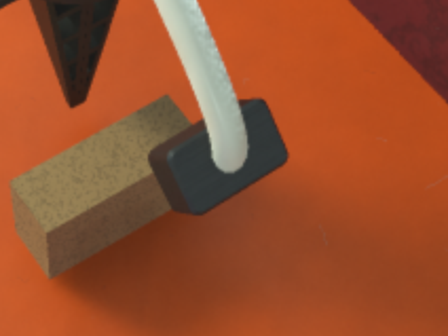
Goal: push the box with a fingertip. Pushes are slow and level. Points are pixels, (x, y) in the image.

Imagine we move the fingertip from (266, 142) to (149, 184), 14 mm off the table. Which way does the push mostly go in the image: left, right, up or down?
left

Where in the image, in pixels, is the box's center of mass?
(107, 188)

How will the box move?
It slides along with almost no turn.
